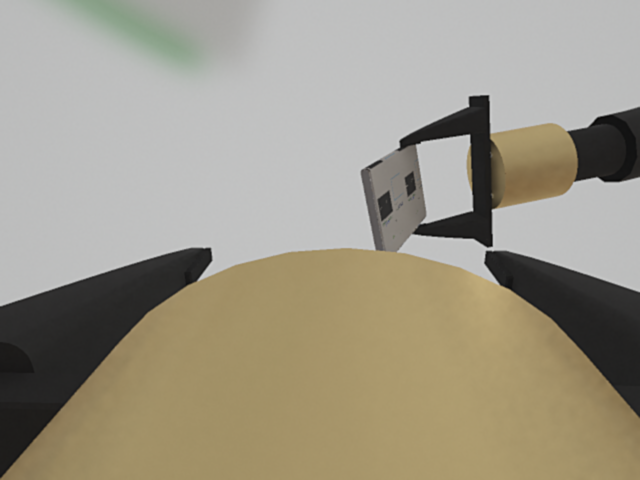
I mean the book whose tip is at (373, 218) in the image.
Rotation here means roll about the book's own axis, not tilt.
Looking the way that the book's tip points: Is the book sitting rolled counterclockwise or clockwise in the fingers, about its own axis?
clockwise

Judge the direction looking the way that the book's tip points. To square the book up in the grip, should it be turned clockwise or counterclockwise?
counterclockwise

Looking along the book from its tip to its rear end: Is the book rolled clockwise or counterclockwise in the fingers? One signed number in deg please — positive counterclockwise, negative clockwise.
+4

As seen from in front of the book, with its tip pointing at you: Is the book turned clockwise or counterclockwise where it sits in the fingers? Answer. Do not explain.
counterclockwise
